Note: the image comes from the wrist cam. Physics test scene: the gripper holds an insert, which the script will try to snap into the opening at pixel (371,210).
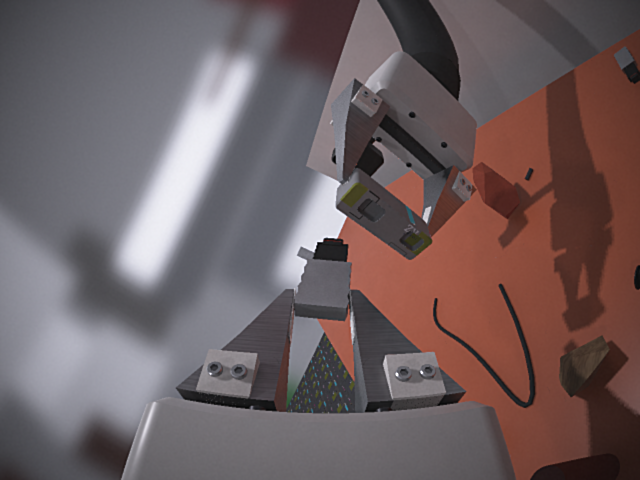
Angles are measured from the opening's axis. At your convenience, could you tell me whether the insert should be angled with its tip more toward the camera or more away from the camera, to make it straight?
Toward

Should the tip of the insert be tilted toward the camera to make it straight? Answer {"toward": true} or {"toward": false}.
{"toward": true}

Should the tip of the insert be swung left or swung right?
It should be swung left.

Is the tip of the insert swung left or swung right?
It's swung right.

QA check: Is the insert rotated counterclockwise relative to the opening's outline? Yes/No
Yes

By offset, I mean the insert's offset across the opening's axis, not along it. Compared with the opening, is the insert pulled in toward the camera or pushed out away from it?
Pushed out

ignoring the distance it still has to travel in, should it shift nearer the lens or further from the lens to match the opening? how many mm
nearer the lens, 23.9 mm

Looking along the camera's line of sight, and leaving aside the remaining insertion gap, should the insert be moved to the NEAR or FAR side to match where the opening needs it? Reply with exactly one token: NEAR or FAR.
NEAR

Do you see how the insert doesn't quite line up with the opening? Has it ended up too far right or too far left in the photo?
It's ended up too far left.

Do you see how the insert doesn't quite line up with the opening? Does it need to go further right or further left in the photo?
It needs to go further right.

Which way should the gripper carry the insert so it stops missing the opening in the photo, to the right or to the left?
It should carry it to the right.
